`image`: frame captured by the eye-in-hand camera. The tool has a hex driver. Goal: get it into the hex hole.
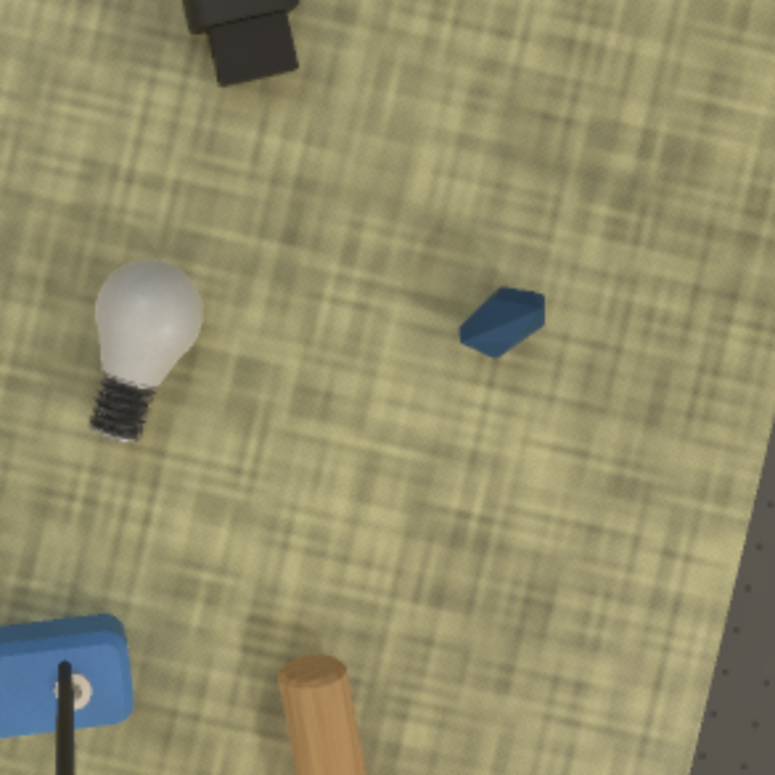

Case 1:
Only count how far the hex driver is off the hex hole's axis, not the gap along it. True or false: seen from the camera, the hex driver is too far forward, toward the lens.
True

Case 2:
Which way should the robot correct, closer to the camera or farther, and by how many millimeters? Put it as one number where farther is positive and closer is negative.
+6.5 mm

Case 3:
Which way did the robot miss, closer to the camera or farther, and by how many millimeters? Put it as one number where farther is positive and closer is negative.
-6.5 mm

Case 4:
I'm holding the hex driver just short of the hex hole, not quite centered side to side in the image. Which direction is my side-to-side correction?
Rightward.
